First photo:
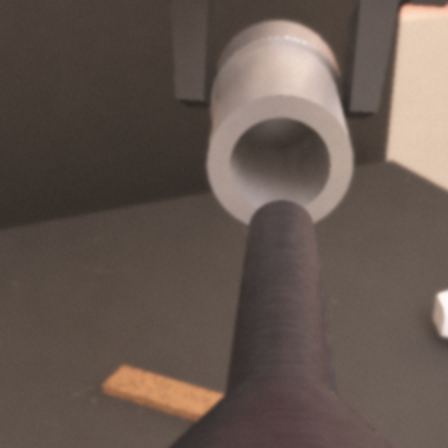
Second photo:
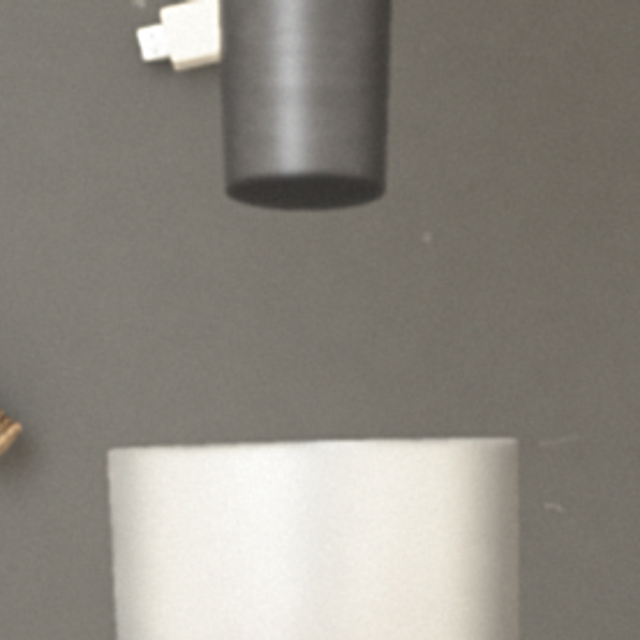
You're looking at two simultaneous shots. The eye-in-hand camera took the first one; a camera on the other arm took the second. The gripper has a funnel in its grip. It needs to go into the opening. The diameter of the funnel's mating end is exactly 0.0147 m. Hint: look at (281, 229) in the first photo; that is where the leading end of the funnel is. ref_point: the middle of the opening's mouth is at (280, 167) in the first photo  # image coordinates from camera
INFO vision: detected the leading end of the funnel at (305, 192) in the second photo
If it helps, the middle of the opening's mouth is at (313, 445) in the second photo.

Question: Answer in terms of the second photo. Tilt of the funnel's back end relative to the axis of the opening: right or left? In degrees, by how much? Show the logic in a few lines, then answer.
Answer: Leading end at (305, 192)
10 mm back along its center line: (304, 51)
If it were straight, that would be at (301, 50)
The difference has a component of 2.8 px right
At about 13.82 px/mm, that's 2.8 / 13.82 = 0.2 mm
Its back end leans asin(0.2 / 10) = 1° that way, so its leading end points left
So: right, 1 degree

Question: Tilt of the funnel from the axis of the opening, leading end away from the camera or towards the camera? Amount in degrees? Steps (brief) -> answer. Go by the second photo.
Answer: Leading end at (305, 192)
10 mm back along its center line: (304, 51)
If it were straight, that would be at (301, 50)
The difference has a component of 0.6 px away from the camera
At about 5.14 px/mm, that's 0.6 / 5.14 = 0.1 mm
Its back end leans asin(0.1 / 10) = 1° that way, so its leading end points towards the camera
So: towards, 1 degree

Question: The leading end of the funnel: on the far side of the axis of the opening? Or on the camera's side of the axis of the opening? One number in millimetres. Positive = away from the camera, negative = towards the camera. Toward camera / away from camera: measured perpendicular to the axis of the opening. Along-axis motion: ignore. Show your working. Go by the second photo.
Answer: The second photo: leading end at (305, 192), opening at (313, 445)
The first photo: leading end at (281, 229), opening at (280, 167)
Let g be the gap along the axis, d the offset away from the second photo's camera, and s the offset to the right in the second photo
s ≈ -0.1 mm
In the second photo it looks 18.5 mm out along the axis: 1.0 g + 0.02 d = 18.5
In the first photo it looks 10.9 mm out along the axis: 0.41 g + 0.91 d - 0.08 s = 10.9
Solving: g = 18.4 mm, d = 3.7 mm
So: 3.7
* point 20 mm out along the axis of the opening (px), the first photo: (282, 215)
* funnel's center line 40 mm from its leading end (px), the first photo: (281, 379)
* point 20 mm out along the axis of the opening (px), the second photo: (305, 157)
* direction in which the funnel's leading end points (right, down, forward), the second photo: [0.01, 1.00, 0.09]
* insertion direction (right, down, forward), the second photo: [0.03, 0.99, 0.11]
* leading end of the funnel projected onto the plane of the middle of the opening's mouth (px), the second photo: (312, 444)
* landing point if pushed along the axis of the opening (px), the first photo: (279, 184)
